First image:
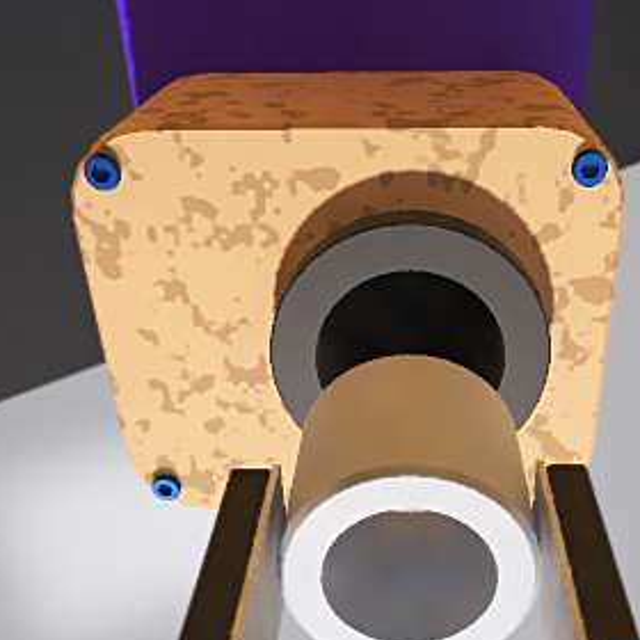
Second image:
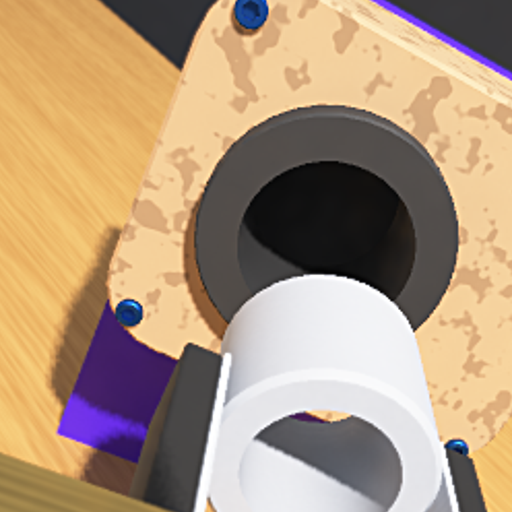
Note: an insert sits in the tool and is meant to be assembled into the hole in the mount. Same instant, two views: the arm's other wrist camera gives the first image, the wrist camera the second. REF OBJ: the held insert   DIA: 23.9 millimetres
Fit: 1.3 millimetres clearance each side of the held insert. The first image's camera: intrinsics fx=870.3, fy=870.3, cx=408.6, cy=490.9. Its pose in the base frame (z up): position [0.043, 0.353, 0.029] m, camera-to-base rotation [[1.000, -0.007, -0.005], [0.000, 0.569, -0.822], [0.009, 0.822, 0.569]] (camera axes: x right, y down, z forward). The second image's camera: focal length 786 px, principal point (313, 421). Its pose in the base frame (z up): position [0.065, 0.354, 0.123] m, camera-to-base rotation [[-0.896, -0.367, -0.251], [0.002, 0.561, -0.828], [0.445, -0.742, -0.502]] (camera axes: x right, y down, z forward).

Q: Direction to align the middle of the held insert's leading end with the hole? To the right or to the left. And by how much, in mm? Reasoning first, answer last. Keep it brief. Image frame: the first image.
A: Leading end at (409, 453), hole at (410, 362)
Gap along the axis ≈ 29.1 mm
Pushed straight in, it lands at (409, 340)
Its miss has a component of 1.1 px to the left
Scale that way ≈ 7.21 px/mm
Offset = 1.1 / 7.21 = 0.2 mm
Answer: right, 0.2 mm

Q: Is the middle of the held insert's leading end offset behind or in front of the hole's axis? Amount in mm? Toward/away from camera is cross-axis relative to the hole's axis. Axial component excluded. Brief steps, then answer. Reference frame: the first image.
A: The first image: leading end at (409, 453), hole at (410, 362)
The second image: leading end at (319, 367), hole at (326, 251)
Let g be the gap along the axis, d the offset away from the first image's camera, and s the offset to the right in the first image
s ≈ -0.1 mm
In the first image it looks 10.0 mm out along the axis: 0.44 g + 0.9 d = 10.0
In the second image it looks 13.6 mm out along the axis: 0.37 g - 0.81 d - 0.46 s = 13.6
Solving: g = 29.4 mm, d = -3.3 mm
Answer: in front, 3.3 mm

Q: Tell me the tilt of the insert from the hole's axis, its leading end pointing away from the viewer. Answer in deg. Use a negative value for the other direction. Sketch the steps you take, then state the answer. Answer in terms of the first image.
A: Leading end at (409, 453)
20 mm back along its center line: (409, 570)
If it were straight, that would be at (409, 570)
The difference has a component of 0.0 px away from the viewer
At about 8.45 px/mm, that's 0.0 / 8.45 = 0.0 mm
Its tail end leans asin(0.0 / 20) = 0° that way
Answer: 0

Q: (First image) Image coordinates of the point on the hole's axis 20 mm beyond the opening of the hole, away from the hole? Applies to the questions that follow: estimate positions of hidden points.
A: (410, 436)

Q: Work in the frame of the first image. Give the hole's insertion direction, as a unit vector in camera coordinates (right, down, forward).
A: [0.00, -0.57, 0.82]

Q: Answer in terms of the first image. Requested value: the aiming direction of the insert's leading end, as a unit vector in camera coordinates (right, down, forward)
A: [0.00, -0.57, 0.82]

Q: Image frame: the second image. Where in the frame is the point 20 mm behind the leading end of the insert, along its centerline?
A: (320, 469)

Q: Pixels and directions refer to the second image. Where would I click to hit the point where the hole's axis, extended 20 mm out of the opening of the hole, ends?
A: (328, 311)

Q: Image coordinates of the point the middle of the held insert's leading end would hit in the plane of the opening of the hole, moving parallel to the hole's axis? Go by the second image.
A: (317, 270)
